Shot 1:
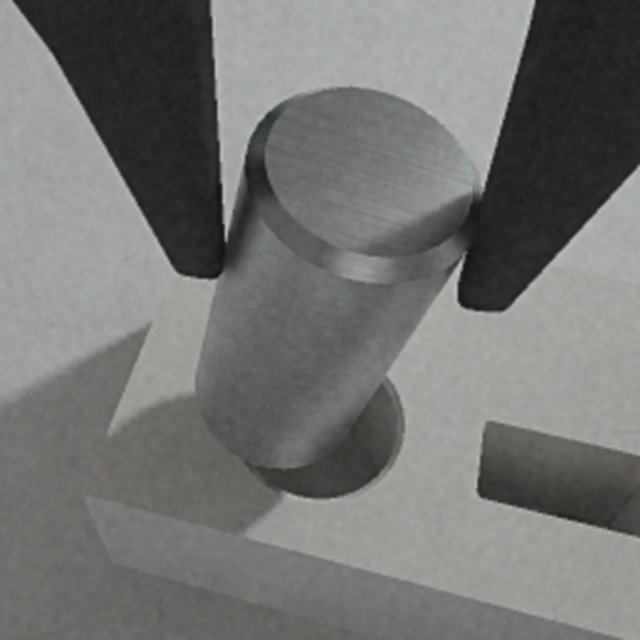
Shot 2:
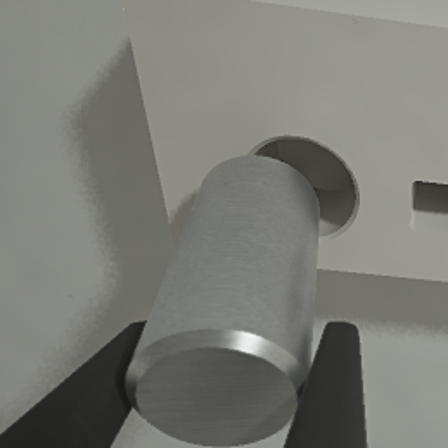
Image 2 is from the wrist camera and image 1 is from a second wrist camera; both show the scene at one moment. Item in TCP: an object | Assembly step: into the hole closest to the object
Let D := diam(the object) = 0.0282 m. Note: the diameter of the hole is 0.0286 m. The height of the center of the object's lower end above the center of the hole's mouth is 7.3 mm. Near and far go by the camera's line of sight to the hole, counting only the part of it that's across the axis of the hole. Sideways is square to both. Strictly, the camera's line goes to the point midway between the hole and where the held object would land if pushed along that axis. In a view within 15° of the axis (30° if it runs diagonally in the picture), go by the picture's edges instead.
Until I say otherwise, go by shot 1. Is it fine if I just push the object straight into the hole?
Not yet. Tilt the object's tail end 10 deg left and 4 deg to the far side, pivoting on its leading end. Shift the object 7.7 mm right and 0.9 mm to the near side. Then guide it straight in.
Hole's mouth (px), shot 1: (317, 417)
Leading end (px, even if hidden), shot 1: (275, 391)
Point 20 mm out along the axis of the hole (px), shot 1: (322, 361)
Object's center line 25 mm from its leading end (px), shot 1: (303, 325)
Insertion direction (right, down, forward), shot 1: [-0.01, 0.65, 0.76]
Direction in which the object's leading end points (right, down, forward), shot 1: [-0.17, 0.58, 0.79]
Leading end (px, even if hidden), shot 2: (261, 204)
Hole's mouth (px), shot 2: (300, 192)
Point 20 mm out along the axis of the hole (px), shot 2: (279, 231)
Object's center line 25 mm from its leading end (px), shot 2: (249, 261)
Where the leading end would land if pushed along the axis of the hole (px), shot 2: (269, 191)
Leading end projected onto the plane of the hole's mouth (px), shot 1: (275, 410)

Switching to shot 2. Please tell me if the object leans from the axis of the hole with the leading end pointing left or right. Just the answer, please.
Left

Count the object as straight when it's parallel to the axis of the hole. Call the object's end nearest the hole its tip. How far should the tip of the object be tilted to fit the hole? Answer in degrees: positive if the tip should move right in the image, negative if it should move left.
+10°
